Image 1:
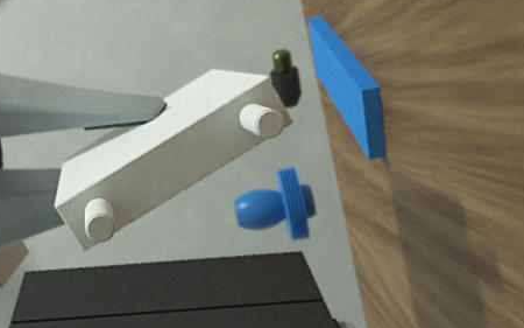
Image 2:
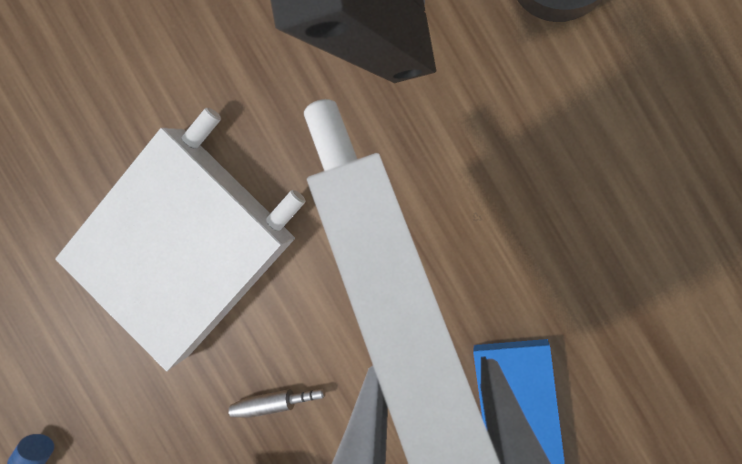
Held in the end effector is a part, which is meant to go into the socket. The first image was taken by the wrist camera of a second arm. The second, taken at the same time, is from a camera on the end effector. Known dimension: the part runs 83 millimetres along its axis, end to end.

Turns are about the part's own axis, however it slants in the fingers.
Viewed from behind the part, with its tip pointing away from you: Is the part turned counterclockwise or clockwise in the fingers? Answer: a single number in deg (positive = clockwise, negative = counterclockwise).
6
